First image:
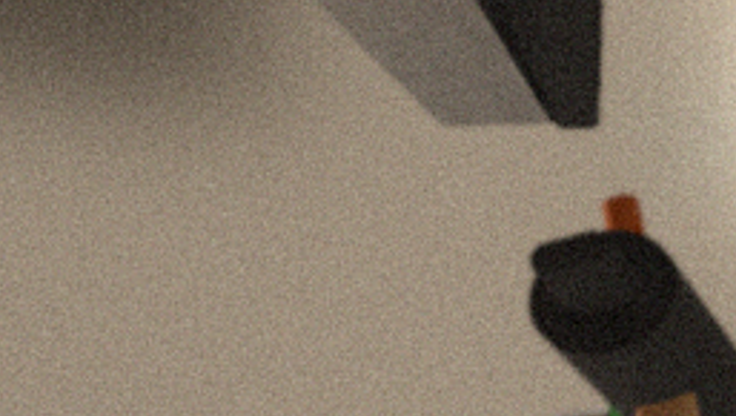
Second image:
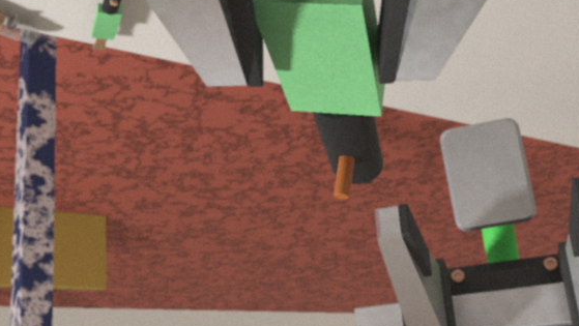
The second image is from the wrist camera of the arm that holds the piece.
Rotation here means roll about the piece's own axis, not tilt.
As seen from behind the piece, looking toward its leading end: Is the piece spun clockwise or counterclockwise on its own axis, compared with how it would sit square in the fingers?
clockwise

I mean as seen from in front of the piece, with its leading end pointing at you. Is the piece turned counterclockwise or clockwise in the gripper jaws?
counterclockwise
